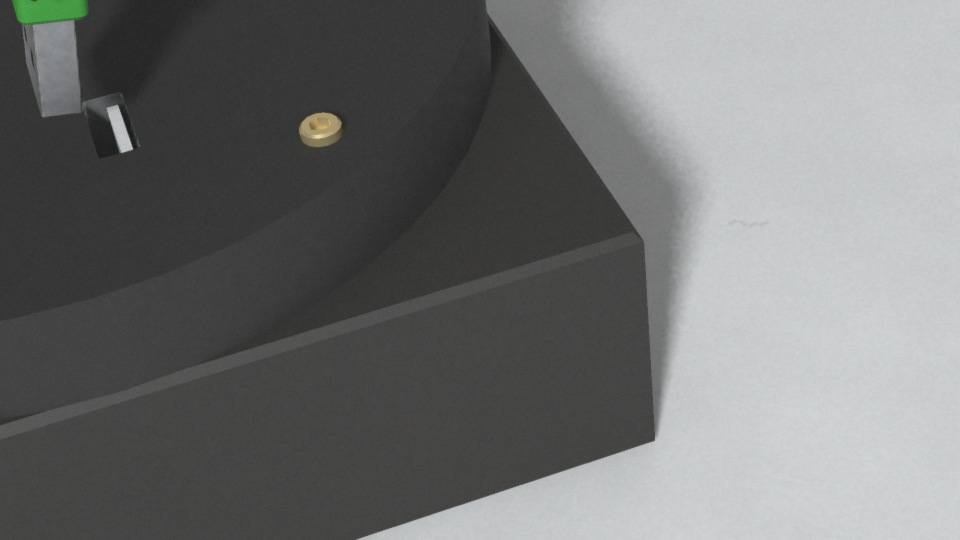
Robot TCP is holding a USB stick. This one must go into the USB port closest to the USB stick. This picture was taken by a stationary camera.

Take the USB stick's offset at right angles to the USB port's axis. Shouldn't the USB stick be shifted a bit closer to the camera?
No

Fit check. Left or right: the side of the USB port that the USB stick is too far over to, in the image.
Left

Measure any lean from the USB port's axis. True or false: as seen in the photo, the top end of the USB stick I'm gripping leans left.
False
